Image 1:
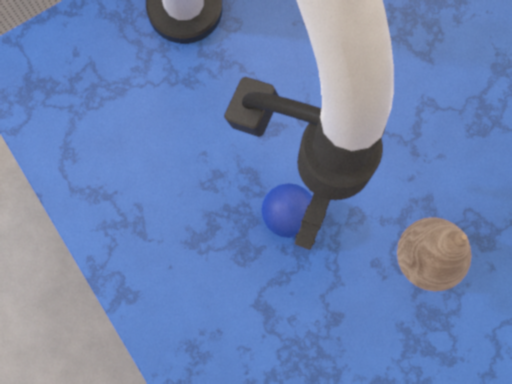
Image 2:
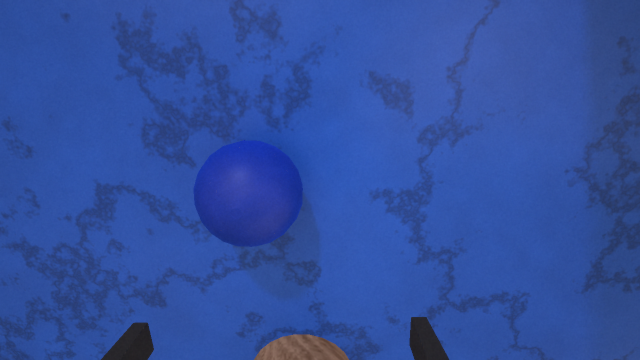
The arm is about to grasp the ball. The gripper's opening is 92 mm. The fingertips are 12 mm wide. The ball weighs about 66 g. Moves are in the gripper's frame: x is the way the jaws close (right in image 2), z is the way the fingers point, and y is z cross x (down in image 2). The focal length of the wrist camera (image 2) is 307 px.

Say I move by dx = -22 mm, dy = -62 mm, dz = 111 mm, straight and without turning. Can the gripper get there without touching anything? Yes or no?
No

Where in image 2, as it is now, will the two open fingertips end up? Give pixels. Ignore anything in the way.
(192, 127) and (334, 122)

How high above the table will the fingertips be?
-6 mm

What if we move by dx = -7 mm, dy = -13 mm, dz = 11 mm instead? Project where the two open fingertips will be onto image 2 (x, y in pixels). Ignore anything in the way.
(142, 286) and (385, 280)

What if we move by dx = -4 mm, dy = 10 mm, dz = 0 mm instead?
(145, 358) and (397, 353)

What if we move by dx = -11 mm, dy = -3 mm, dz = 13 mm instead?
(140, 305) and (374, 300)
